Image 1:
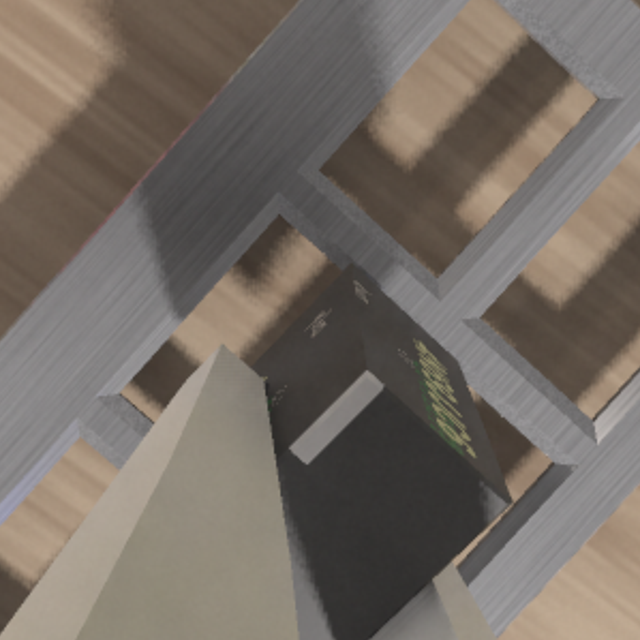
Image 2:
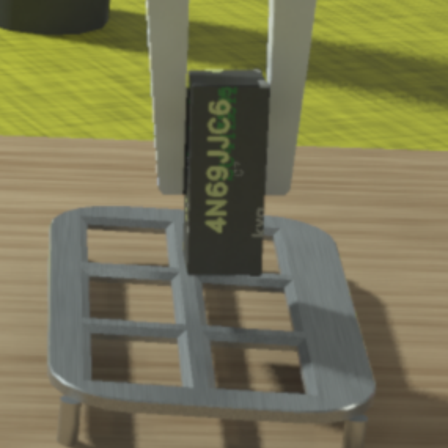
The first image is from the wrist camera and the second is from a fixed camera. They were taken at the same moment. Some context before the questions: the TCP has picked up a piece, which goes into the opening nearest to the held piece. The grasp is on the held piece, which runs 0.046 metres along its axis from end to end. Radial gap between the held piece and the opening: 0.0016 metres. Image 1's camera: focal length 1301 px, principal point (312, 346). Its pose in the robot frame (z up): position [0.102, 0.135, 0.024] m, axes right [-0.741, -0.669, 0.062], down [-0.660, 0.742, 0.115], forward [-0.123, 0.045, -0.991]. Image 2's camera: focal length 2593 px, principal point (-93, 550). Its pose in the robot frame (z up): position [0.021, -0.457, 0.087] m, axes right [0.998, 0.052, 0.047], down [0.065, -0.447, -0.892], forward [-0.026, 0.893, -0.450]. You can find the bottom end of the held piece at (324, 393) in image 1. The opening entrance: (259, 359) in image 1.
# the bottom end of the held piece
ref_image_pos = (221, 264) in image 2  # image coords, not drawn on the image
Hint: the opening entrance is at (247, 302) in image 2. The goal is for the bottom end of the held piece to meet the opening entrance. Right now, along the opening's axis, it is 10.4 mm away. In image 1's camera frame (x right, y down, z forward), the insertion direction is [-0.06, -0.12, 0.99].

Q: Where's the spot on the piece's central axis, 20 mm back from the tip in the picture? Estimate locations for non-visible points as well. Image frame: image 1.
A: (326, 449)

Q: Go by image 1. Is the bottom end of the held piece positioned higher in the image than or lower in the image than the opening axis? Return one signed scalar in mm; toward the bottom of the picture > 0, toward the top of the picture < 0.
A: 2.9

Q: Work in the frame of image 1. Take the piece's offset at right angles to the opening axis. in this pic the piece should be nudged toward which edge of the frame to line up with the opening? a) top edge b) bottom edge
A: a

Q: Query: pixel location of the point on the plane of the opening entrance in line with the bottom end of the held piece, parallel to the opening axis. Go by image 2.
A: (217, 304)

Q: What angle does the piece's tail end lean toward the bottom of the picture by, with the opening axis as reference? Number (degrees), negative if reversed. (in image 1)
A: 9

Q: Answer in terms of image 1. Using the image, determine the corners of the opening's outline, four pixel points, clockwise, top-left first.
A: (279, 214), (400, 323), (239, 501), (117, 395)

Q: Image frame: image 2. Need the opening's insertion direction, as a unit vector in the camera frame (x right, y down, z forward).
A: [-0.05, 0.89, 0.45]

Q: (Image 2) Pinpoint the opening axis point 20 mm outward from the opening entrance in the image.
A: (256, 225)

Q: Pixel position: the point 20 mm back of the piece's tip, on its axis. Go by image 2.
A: (224, 183)

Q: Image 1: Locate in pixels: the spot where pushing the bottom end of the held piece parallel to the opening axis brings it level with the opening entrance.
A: (319, 381)

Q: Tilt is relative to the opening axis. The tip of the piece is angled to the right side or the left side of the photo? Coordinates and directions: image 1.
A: It is angled to the right side.

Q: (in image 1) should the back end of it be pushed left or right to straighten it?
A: right

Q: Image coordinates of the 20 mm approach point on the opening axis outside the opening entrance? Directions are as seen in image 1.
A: (263, 381)
